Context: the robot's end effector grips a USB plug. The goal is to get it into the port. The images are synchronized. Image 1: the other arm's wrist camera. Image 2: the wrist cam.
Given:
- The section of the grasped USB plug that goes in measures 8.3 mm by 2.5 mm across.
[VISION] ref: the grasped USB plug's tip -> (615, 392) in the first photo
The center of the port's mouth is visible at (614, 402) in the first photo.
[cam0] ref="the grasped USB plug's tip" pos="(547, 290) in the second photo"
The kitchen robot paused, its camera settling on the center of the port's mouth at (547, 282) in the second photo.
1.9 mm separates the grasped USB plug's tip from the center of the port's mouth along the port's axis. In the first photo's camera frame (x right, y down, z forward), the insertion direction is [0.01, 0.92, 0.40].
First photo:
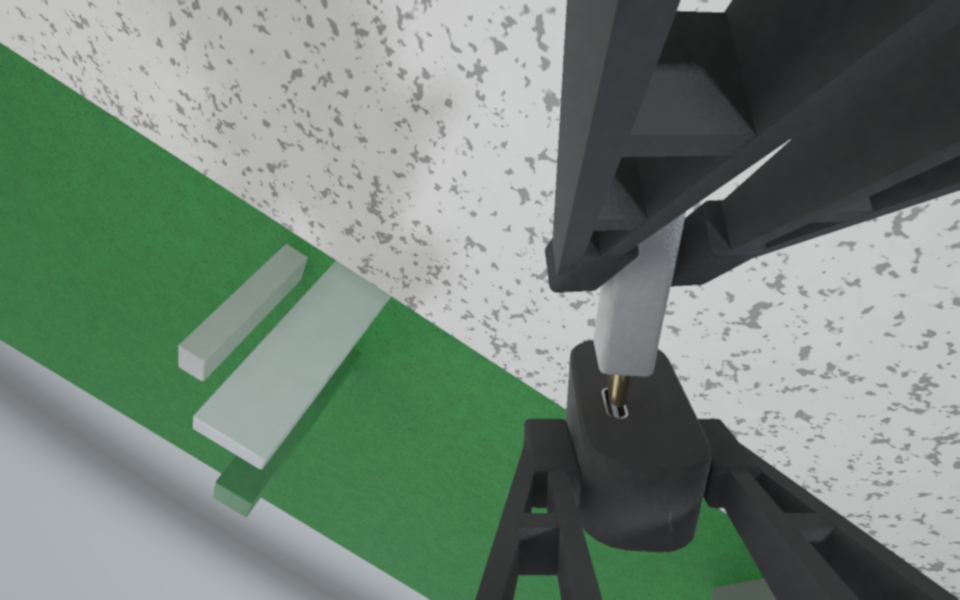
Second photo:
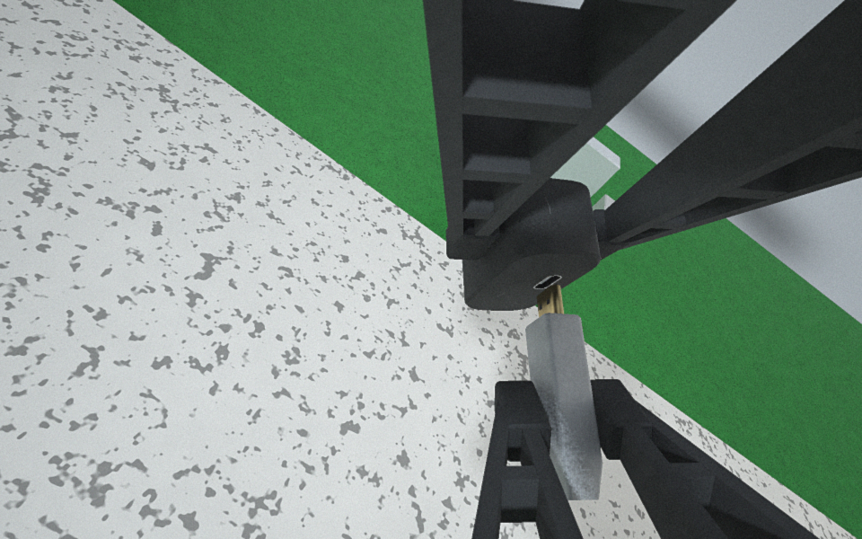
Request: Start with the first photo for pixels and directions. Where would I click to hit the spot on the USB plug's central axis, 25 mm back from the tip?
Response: (638, 256)
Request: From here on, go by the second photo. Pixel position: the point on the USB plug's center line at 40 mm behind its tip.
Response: (573, 491)
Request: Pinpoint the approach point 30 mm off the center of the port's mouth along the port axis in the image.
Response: (565, 425)
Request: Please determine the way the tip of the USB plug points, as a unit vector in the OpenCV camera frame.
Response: [-0.02, -0.91, 0.41]
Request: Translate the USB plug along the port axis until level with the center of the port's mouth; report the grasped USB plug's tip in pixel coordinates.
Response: (546, 282)
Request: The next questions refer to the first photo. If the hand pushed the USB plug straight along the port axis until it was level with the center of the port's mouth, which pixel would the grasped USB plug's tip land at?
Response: (614, 402)
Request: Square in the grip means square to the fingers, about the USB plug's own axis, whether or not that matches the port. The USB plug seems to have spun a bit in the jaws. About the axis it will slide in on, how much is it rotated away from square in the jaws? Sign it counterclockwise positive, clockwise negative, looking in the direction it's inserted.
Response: -14°
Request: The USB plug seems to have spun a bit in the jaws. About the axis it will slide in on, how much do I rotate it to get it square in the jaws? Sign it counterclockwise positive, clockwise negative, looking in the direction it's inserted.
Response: 14°
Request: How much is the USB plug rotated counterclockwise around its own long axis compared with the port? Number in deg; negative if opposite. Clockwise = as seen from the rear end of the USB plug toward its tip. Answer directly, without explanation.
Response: 0
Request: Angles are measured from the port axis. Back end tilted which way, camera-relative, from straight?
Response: Toward the camera.
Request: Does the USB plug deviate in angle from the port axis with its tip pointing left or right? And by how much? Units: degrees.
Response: left, 3 degrees
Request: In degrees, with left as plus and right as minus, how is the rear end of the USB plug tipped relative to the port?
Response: -3°
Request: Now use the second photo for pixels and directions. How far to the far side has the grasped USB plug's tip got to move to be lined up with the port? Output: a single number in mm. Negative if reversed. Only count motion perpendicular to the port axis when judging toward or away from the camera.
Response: -0.1
